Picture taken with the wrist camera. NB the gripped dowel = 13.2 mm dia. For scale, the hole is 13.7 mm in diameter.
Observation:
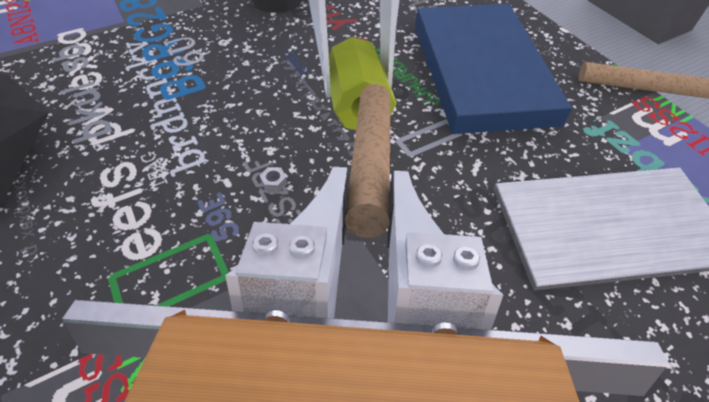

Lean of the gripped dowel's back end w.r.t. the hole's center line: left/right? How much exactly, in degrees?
Left, 9°
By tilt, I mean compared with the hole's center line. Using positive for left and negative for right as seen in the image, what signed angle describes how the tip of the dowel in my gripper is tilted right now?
-9°
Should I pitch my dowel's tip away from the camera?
No.
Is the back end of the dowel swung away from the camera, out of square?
No
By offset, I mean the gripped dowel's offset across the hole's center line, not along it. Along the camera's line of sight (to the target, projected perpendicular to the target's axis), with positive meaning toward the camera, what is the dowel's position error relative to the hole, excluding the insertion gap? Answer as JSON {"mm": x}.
{"mm": 13.3}
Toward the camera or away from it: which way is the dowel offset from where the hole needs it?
Toward
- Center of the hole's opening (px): x=365, y=107
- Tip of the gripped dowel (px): x=375, y=97
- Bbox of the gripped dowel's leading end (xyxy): [360, 83, 389, 111]
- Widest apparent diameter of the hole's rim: 28 px
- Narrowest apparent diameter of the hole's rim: 23 px
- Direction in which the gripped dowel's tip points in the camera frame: [0.06, -0.61, 0.79]
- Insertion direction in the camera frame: [-0.14, -0.71, 0.69]
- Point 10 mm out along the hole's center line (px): x=368, y=119
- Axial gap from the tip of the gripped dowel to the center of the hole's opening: 14.2 mm
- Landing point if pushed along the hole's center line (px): x=369, y=80
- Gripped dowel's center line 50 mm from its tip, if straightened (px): x=398, y=173
